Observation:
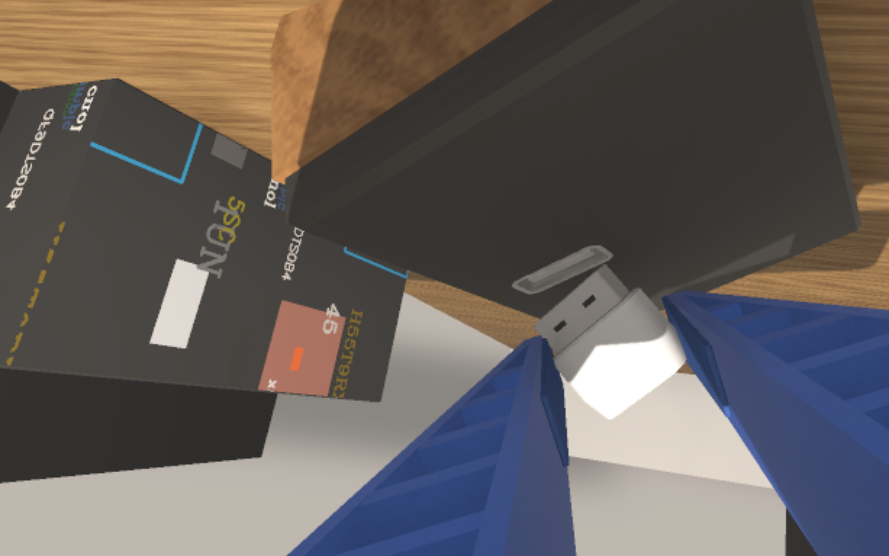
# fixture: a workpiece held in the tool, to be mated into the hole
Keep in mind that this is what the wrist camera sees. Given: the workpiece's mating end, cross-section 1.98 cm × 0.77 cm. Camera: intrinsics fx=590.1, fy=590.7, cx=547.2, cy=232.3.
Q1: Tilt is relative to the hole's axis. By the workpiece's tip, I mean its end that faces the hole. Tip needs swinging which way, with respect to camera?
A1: Away from the camera.
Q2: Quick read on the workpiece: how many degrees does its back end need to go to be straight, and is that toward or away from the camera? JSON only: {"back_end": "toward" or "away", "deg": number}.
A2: {"back_end": "toward", "deg": 20}
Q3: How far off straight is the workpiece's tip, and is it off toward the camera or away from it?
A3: 20°, toward the camera
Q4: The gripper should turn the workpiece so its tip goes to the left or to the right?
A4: So the tip goes to the right.
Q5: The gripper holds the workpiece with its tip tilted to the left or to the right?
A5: The tip is tilted to the left.
